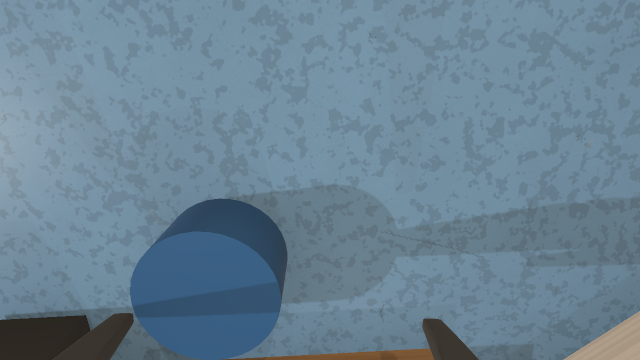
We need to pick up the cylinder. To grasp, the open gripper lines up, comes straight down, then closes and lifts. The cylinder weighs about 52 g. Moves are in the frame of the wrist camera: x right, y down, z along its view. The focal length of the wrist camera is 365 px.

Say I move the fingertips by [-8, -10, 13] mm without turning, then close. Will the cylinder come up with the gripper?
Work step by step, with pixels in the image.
Open fingertips: [130, 275] and [390, 280]
Their height above the table: 16 mm
Way in: clear.
The fingers overlap it by 14 mm from their tips.
Width at the pads: 49 mm
Once gripped, the pads press on it head-on.
Weight: about 52 g
Center of mass: [217, 275], 0 mm horizontally from the middle of where it's gripped
The pads can hold that.
Answer: Yes.
